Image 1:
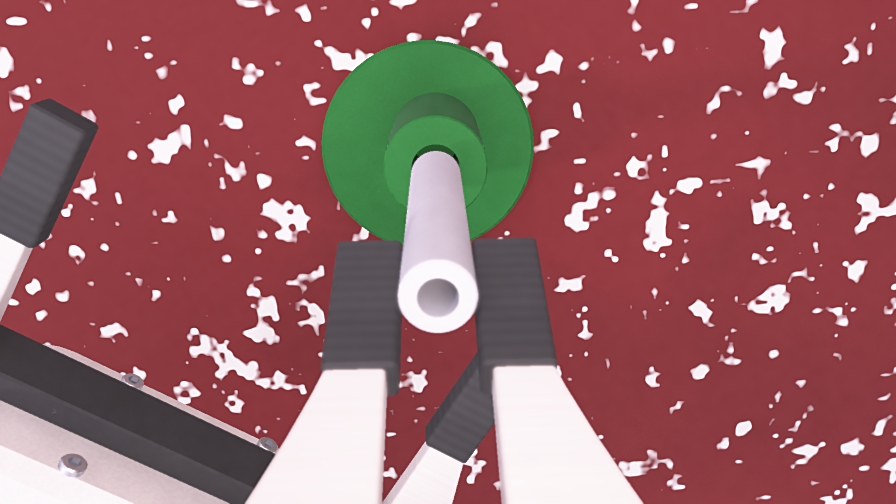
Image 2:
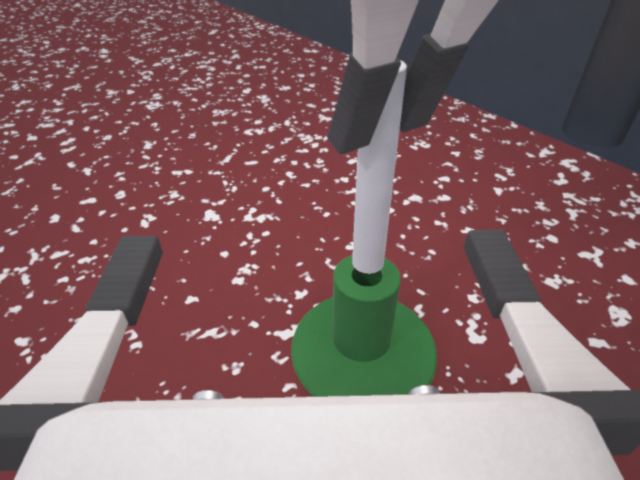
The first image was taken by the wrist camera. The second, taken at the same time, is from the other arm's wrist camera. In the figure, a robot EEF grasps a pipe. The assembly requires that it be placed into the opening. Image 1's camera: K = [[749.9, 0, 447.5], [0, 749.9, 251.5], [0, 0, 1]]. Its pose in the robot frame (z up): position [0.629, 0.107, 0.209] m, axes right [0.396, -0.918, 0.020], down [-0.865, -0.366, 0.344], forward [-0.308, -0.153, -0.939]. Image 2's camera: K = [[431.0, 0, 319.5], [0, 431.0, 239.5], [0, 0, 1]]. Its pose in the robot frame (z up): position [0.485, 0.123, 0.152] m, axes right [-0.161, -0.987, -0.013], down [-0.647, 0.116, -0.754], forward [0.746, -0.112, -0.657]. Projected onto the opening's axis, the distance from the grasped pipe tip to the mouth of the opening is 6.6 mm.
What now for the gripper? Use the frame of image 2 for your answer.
It's lined up and straight, so slide it straight in.
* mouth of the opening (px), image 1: [435, 168]
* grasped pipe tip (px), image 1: [435, 175]
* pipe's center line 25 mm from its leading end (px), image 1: [436, 207]
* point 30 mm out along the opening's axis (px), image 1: [436, 205]
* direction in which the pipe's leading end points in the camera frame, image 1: [-0.02, -0.34, 0.94]
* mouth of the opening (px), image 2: [366, 275]
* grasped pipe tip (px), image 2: [367, 262]
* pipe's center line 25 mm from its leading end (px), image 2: [372, 204]
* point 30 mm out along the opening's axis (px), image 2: [372, 208]
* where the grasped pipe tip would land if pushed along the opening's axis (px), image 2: [366, 275]
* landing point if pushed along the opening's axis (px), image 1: [435, 168]
